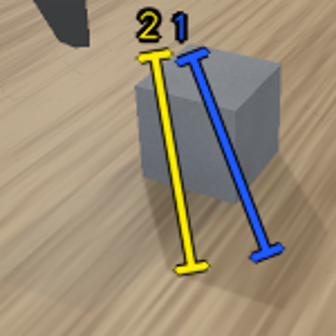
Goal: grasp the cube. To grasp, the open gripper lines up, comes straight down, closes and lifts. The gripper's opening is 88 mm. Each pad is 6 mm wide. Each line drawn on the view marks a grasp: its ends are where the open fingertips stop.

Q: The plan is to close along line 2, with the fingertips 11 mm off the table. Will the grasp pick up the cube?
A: No
